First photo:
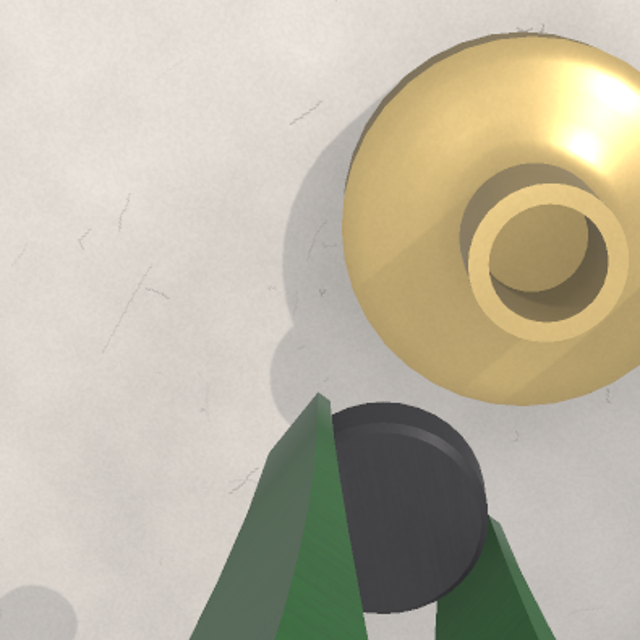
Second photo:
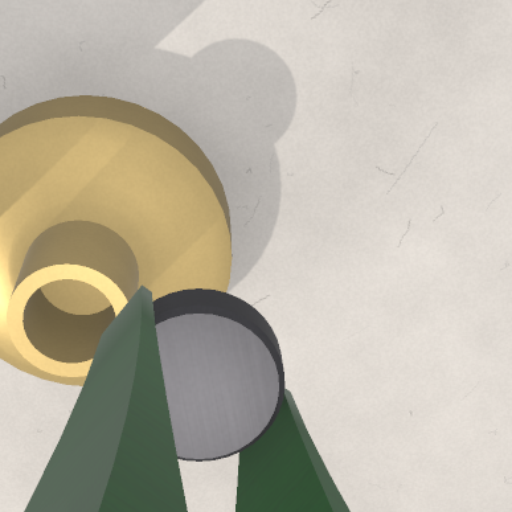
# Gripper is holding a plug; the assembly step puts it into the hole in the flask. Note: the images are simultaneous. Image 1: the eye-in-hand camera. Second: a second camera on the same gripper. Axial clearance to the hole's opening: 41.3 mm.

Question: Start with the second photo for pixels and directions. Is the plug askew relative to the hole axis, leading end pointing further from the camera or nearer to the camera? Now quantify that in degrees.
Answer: Further, 4°

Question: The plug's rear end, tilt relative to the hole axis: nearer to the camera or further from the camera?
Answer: Nearer

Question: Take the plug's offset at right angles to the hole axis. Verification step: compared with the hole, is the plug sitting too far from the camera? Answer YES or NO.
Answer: NO

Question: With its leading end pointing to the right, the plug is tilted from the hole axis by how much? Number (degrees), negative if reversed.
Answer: 0
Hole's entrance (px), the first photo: (548, 263)
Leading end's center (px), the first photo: (383, 449)
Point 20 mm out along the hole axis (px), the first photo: (563, 289)
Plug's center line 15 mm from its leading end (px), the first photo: (383, 491)
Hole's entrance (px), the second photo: (69, 321)
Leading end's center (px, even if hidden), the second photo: (198, 328)
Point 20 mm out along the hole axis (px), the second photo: (59, 365)
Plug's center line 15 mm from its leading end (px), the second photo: (198, 362)
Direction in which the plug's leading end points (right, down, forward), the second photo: [0.00, -0.35, 0.94]
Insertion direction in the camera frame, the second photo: [0.01, -0.42, 0.91]
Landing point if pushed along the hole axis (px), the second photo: (201, 240)
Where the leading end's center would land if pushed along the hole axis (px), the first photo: (380, 374)

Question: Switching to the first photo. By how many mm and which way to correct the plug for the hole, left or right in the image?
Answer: 28.5 mm right

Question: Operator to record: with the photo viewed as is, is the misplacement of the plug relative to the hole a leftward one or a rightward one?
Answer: Leftward
